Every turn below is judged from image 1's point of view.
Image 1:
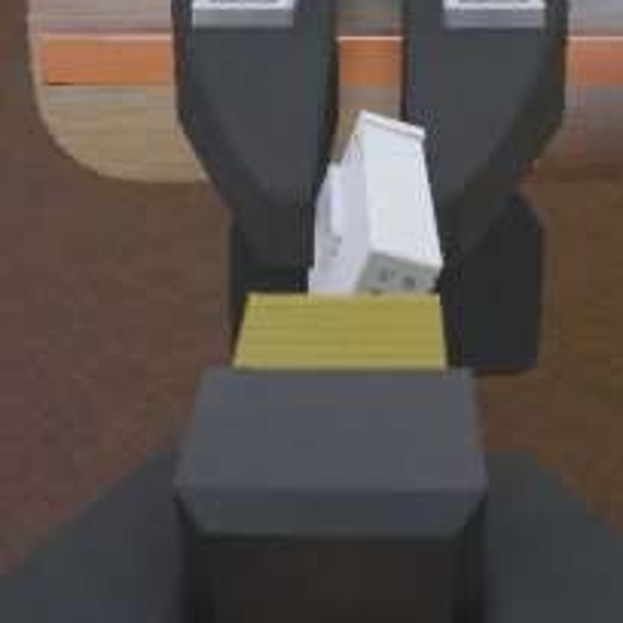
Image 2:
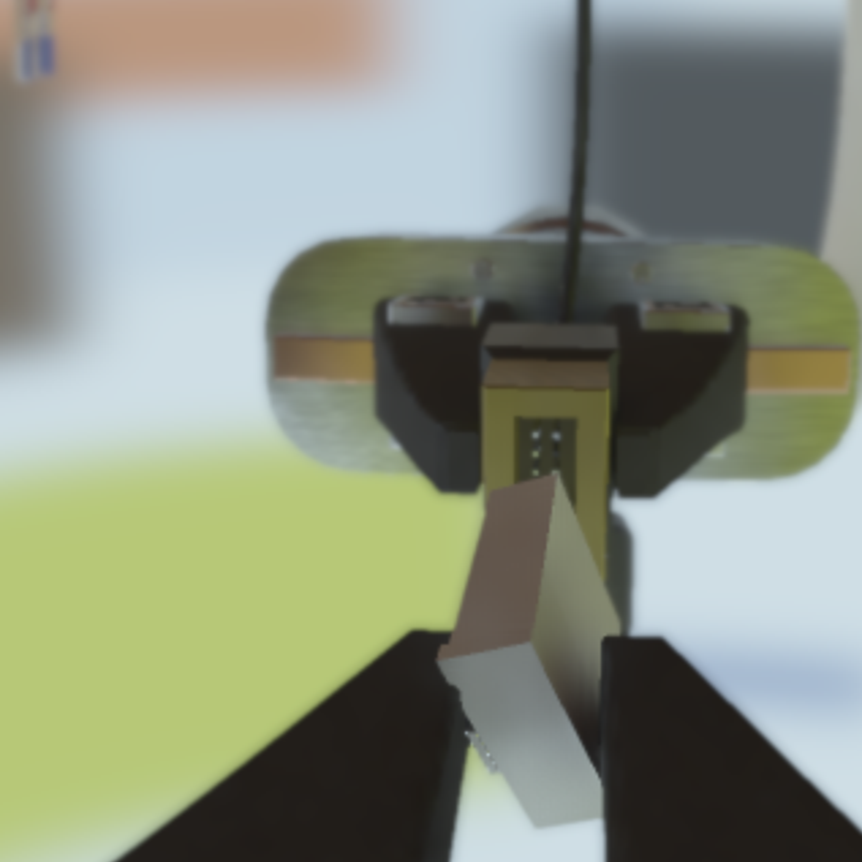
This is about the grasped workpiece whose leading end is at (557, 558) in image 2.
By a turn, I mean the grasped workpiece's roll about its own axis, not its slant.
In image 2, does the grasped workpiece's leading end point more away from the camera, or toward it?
away

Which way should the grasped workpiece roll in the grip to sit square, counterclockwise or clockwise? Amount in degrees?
20° counterclockwise
